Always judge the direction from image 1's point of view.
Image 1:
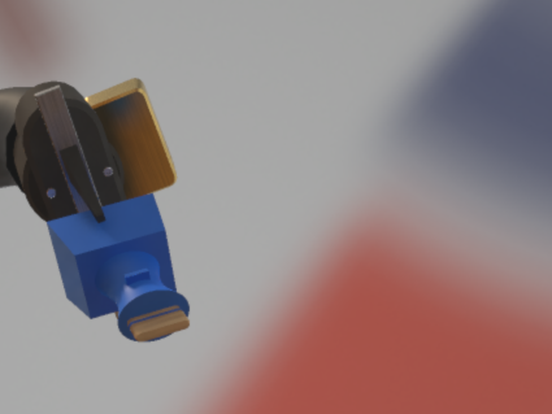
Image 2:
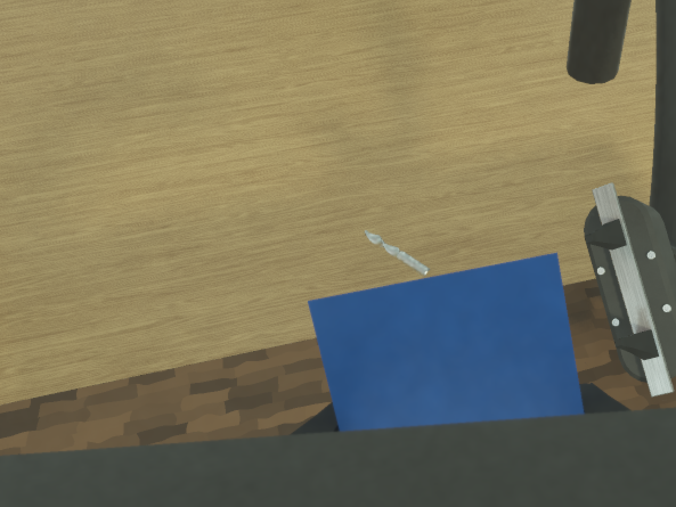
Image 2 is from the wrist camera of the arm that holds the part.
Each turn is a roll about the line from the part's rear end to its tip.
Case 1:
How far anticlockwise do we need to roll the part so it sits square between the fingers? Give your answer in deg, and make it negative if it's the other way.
+6
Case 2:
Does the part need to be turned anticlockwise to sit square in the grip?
Yes
